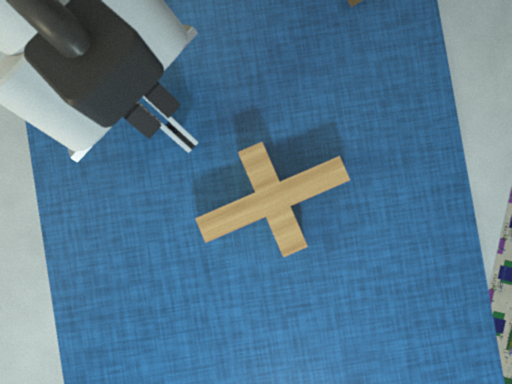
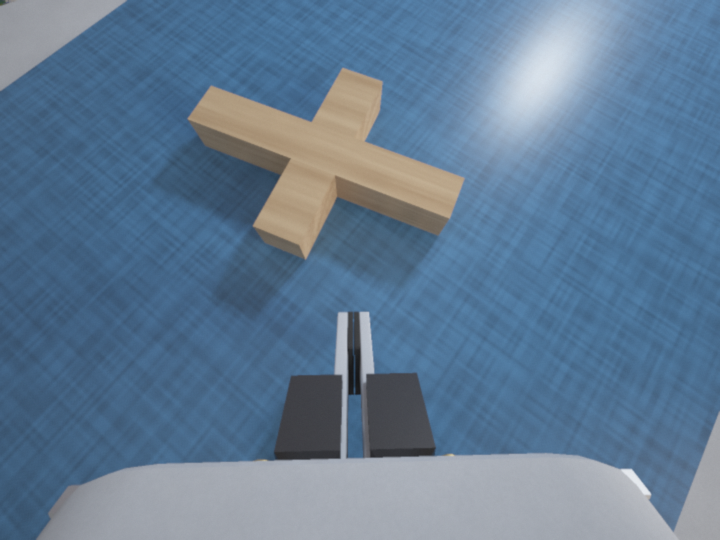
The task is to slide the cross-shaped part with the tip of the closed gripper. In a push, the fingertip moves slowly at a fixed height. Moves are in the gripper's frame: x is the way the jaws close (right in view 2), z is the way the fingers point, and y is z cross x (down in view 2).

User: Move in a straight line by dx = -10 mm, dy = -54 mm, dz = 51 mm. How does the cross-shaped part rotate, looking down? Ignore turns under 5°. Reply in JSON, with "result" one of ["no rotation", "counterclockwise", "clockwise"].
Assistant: {"result": "no rotation"}

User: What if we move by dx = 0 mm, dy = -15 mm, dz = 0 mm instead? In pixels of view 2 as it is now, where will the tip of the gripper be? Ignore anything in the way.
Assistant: (353, 300)

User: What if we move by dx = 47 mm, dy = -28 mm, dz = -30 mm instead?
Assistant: (533, 317)
